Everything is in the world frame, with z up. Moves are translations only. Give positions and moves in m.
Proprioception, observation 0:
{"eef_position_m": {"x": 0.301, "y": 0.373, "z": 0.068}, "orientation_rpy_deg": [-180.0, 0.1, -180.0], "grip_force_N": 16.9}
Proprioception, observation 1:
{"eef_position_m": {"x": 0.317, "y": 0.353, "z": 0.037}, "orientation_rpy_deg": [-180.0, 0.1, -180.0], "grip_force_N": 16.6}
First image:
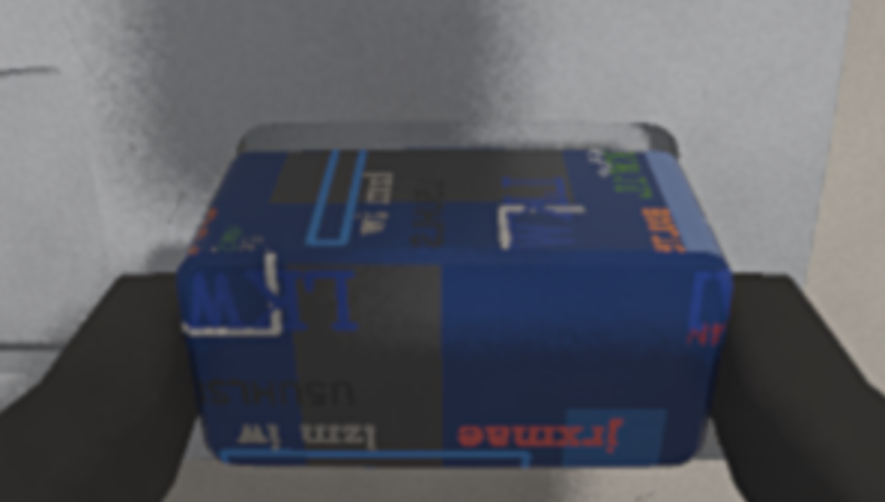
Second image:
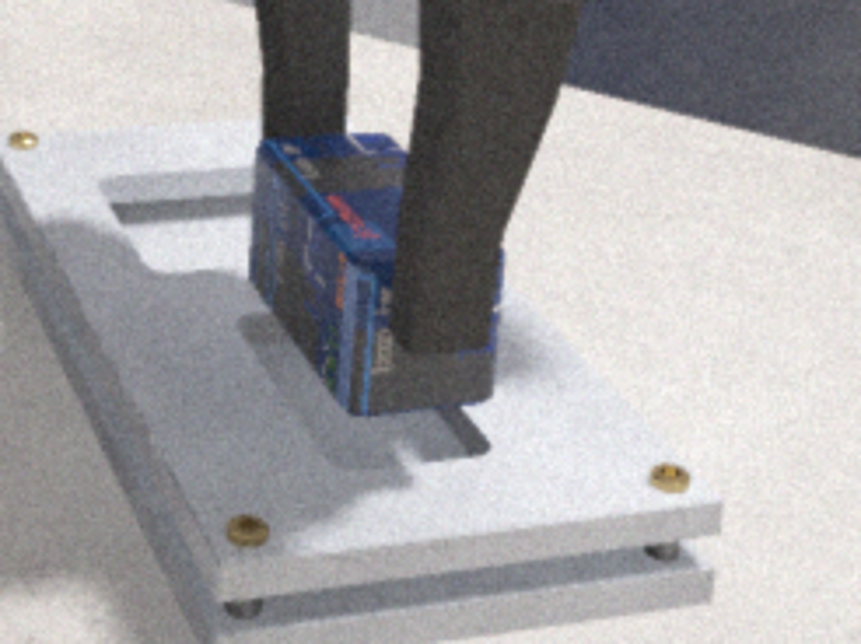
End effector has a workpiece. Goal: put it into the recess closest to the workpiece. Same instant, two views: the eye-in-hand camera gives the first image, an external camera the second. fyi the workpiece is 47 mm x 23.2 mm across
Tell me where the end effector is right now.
{"x": 0.317, "y": 0.353, "z": 0.037}

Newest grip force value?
16.6 N

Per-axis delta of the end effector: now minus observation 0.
{"x": 0.016, "y": -0.020, "z": -0.031}

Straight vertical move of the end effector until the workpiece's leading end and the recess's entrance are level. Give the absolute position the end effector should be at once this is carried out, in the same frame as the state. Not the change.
{"x": 0.317, "y": 0.353, "z": 0.030}
